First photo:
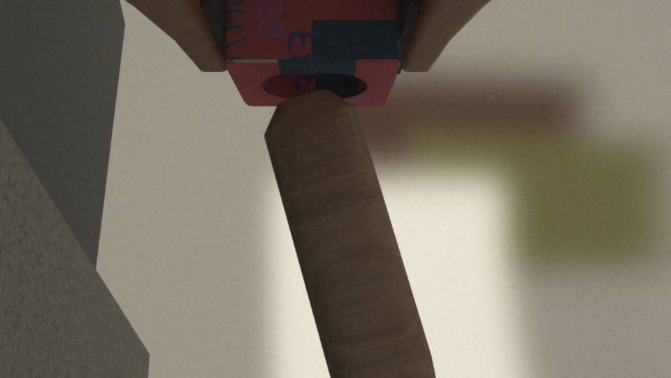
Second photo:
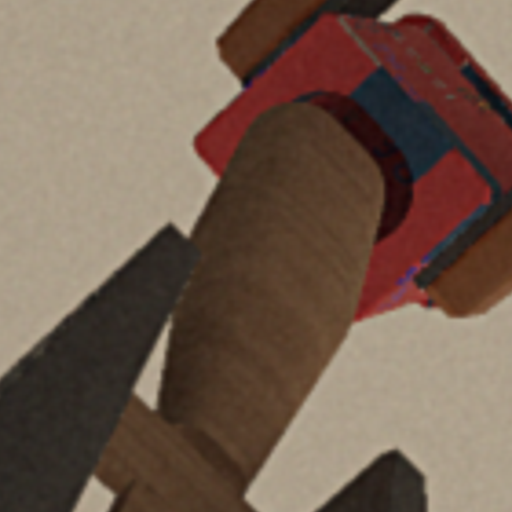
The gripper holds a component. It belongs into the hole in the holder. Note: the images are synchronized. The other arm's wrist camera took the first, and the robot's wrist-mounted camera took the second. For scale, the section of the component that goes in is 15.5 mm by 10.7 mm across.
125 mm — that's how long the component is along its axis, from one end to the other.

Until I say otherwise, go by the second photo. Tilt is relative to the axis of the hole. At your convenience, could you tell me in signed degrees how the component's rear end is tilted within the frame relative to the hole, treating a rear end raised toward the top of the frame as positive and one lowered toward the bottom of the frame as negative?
-13°

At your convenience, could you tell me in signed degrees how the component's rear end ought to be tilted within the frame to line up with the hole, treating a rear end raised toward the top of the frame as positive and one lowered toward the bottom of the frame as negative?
+13°

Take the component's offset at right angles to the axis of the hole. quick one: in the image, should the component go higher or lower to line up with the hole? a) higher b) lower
b

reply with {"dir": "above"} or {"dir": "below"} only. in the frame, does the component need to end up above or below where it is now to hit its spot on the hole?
{"dir": "below"}

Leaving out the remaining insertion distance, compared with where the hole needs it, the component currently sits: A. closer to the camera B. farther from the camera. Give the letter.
B

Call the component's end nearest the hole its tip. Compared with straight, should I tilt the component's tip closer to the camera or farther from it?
Closer to the camera.

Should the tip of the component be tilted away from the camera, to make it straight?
No

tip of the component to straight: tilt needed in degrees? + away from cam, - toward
-10°
